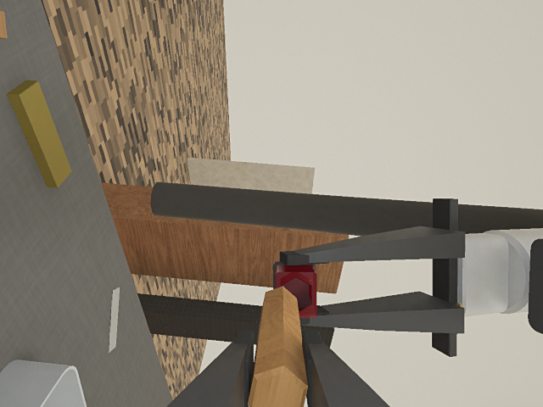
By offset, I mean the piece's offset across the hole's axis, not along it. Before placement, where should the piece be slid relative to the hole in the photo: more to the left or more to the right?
It should be slid more to the right.
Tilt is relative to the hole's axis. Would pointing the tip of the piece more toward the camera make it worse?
Yes
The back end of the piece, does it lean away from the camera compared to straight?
Yes
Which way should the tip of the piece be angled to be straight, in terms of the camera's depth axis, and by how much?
Away from the camera, 2°
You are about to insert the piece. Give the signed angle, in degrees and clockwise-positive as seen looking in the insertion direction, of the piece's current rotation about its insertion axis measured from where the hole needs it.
+12°
